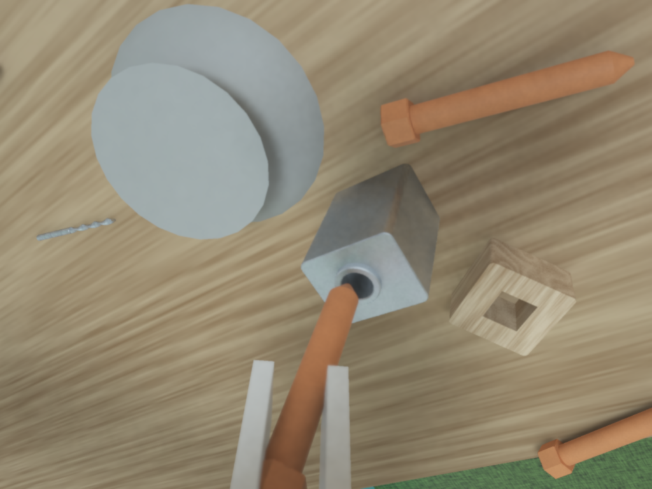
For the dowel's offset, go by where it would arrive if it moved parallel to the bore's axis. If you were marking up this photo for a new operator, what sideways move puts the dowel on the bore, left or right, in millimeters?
Right, 2.8 mm

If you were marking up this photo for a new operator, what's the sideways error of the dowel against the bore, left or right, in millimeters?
Left, 2.8 mm

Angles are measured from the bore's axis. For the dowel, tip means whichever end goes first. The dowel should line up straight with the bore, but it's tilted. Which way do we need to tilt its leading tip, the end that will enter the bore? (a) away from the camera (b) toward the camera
a
